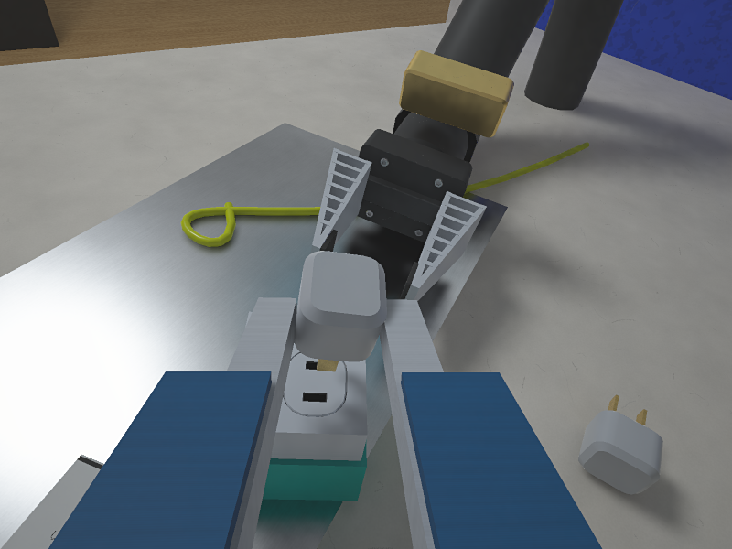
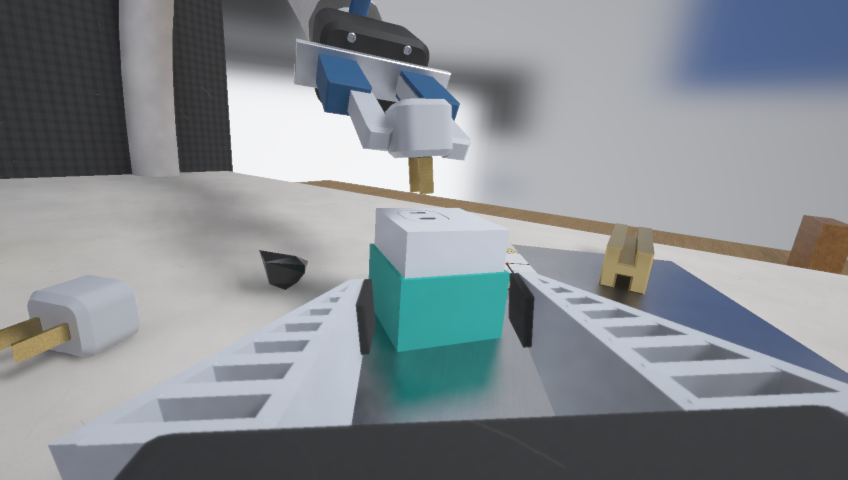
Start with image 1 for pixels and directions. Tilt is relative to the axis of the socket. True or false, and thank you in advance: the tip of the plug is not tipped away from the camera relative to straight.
False
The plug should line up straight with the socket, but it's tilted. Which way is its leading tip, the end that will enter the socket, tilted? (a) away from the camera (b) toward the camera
a
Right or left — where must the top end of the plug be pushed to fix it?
It must be pushed to the left.
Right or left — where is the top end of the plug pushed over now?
It is pushed over to the right.
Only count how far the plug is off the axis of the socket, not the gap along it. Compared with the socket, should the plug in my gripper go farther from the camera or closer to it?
It should go closer to the camera.
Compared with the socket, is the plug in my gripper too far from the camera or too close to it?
It's too far from the camera.
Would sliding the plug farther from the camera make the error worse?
Yes
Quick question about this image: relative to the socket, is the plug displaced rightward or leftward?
It's displaced rightward.
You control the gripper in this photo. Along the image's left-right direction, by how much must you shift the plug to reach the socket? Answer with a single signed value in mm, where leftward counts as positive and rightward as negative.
+2.9 mm
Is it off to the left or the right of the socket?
right
